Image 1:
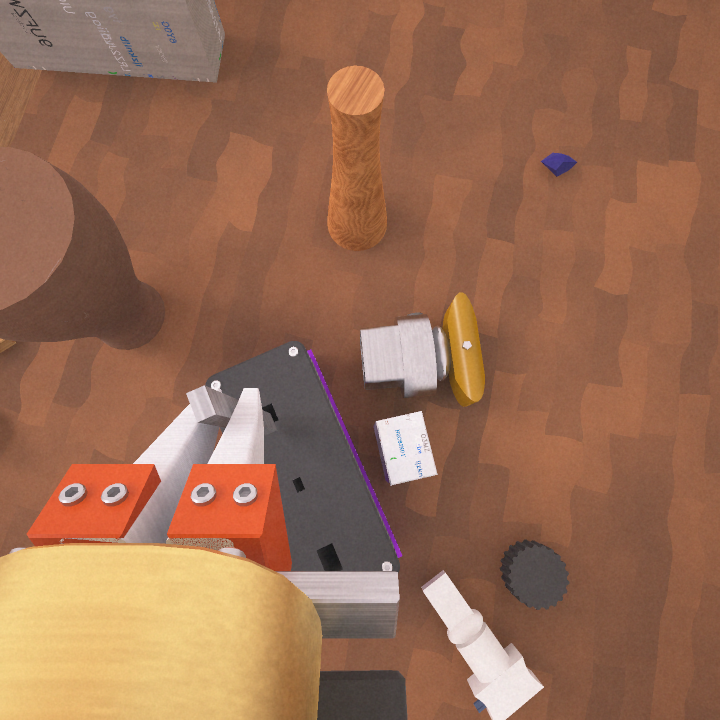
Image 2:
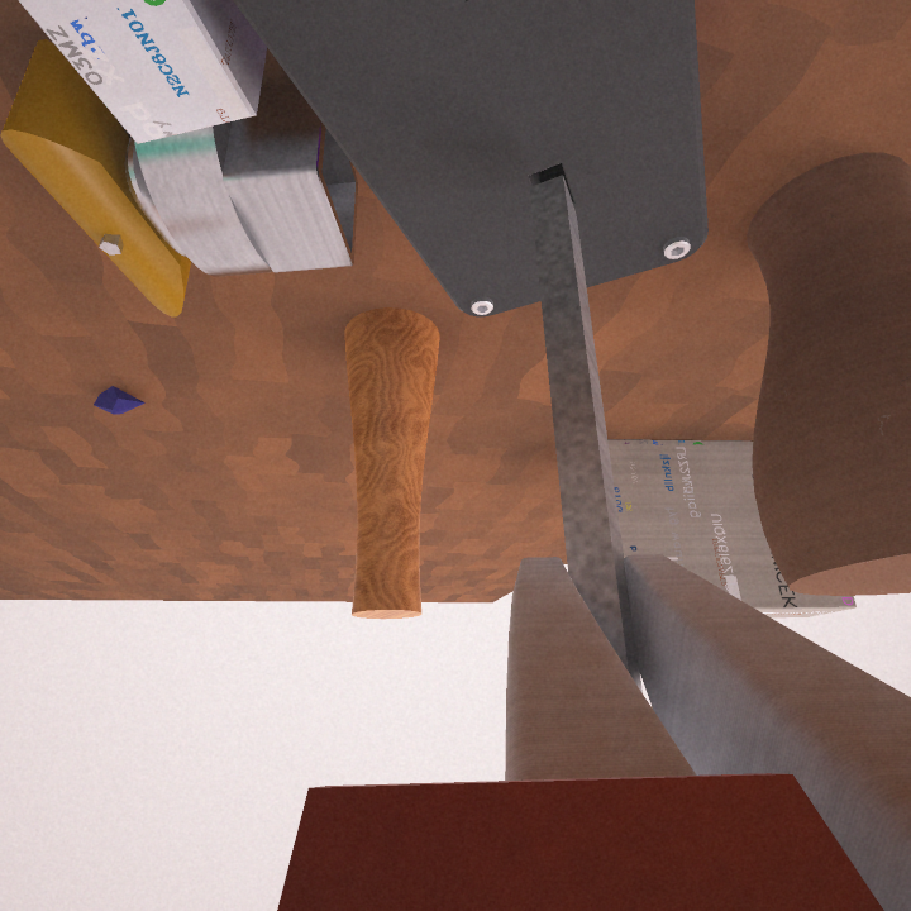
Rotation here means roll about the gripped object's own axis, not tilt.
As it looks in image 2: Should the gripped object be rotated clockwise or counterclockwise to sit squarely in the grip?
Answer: Clockwise
